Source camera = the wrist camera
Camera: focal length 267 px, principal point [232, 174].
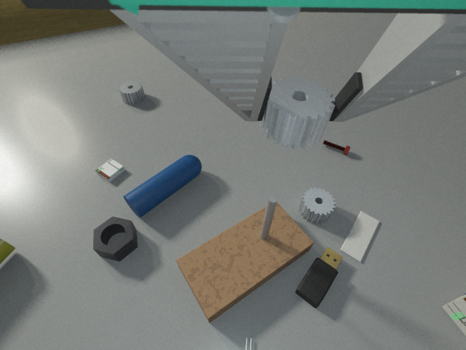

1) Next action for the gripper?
Move the held cog 1.2 mm farther from the camera. Then guide it straight on.
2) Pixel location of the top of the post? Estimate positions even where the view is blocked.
[273, 198]
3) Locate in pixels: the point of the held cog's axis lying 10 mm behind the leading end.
[297, 106]
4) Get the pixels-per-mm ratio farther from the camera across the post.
1.5
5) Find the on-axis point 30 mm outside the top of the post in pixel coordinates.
[281, 163]
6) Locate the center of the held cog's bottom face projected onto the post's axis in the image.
[290, 124]
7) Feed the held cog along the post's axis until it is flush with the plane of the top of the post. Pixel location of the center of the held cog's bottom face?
[273, 200]
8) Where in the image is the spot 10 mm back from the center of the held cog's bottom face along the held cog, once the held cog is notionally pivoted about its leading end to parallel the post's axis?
[296, 105]
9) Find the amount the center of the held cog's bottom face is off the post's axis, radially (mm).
1.3
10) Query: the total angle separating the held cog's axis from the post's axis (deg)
1
